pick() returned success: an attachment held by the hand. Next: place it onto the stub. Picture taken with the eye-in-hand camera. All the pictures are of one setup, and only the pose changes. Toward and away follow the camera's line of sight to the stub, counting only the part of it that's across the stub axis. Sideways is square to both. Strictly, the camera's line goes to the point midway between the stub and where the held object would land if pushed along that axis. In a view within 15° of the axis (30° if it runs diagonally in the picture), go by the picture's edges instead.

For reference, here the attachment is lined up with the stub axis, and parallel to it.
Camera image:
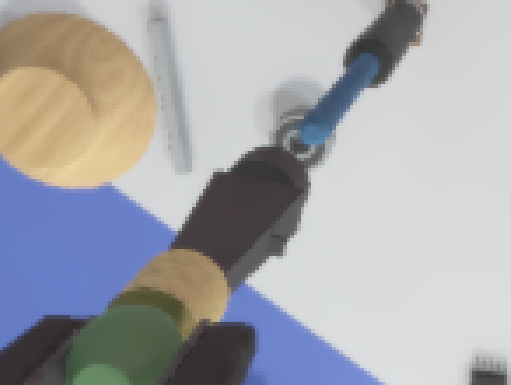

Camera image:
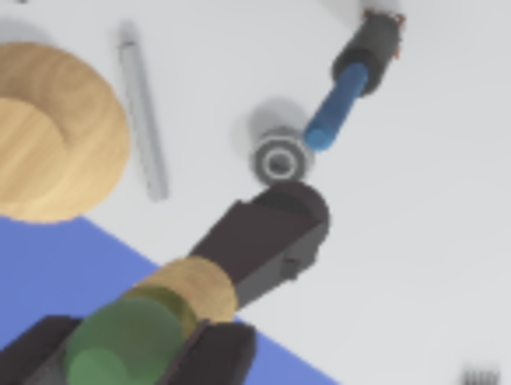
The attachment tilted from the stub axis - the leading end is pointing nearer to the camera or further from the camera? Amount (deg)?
1° further

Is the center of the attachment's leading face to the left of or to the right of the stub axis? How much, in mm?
3.1 mm right

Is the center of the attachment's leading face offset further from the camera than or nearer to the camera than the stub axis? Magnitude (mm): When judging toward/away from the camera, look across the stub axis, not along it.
5.5 mm further
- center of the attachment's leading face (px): [292, 218]
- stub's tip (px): [317, 138]
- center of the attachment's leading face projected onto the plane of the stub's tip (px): [318, 170]

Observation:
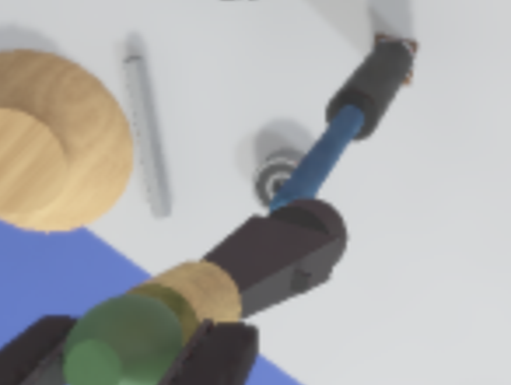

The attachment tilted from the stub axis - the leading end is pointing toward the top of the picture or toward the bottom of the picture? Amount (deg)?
10° down

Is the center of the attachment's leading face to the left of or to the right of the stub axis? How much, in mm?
7.3 mm right

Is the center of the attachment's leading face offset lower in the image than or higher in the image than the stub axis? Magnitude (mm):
0.5 mm higher
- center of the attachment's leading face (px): [310, 235]
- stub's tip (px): [284, 210]
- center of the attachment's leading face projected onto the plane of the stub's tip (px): [326, 208]

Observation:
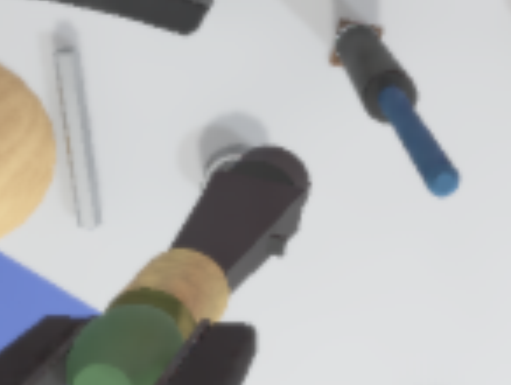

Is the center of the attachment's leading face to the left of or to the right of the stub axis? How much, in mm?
26.2 mm left

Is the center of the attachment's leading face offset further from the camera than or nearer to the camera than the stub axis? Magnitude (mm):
11.9 mm nearer
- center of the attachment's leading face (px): [271, 182]
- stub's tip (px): [444, 182]
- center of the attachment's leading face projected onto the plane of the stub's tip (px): [271, 178]

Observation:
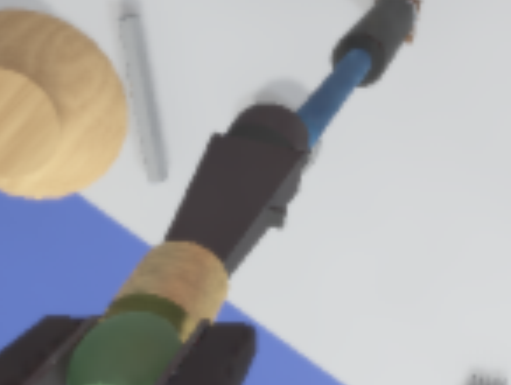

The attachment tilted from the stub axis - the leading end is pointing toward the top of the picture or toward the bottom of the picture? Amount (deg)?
9° up

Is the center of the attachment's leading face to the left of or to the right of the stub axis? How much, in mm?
2.5 mm left

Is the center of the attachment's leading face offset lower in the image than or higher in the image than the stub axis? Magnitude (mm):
2.0 mm higher
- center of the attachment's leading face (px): [270, 138]
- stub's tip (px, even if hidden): [298, 135]
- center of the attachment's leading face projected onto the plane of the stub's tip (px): [283, 124]

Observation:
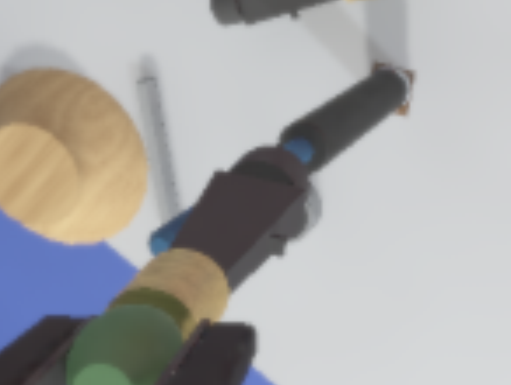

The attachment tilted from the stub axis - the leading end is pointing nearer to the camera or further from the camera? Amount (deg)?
7° further

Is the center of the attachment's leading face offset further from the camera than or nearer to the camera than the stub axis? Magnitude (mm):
26.6 mm nearer
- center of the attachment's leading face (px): [271, 182]
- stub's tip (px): [160, 248]
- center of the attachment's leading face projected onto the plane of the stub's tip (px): [281, 175]

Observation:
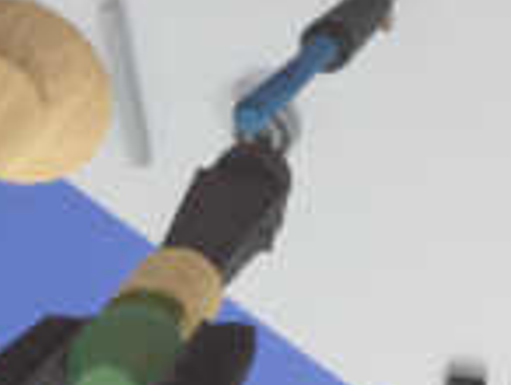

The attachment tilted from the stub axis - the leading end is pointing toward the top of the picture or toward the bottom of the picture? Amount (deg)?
1° up

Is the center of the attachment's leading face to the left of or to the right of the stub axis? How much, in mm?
4.0 mm right

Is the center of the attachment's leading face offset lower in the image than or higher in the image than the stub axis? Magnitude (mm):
6.8 mm lower
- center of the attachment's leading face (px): [253, 178]
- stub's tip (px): [247, 117]
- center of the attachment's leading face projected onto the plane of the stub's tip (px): [272, 156]

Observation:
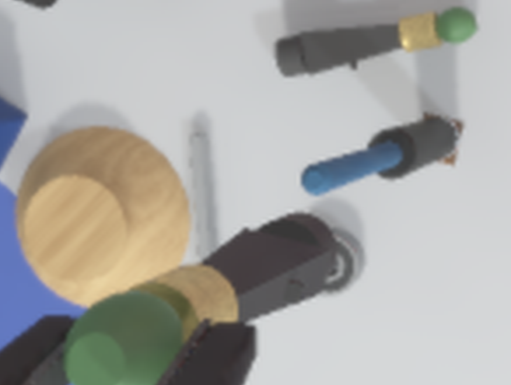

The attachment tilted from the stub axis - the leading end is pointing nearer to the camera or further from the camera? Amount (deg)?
0°

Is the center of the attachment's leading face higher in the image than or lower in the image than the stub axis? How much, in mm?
10.3 mm lower

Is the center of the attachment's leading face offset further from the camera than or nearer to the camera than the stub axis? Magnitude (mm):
1.1 mm nearer
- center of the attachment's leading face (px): [299, 251]
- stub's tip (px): [314, 180]
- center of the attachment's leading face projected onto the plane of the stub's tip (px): [341, 228]
